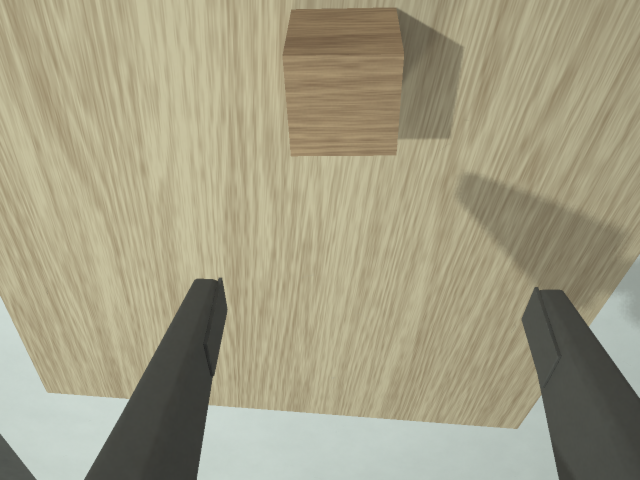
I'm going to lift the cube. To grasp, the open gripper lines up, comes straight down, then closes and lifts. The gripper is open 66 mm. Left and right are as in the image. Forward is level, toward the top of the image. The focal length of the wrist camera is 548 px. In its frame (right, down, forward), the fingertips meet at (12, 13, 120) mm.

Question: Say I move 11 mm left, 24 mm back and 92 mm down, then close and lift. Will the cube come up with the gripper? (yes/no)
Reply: no

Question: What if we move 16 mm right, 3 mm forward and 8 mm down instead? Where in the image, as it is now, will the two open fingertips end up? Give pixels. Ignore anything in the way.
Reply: (301, 258) and (597, 267)

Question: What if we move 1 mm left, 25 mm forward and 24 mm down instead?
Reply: (222, 137) and (524, 144)

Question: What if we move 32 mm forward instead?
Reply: (203, 175) and (575, 185)

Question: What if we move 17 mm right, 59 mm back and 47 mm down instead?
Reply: (313, 303) and (500, 309)

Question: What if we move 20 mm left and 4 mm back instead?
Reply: (137, 302) and (431, 311)

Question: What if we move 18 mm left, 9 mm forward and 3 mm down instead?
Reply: (136, 253) and (447, 263)

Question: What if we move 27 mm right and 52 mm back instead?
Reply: (342, 417) and (576, 425)
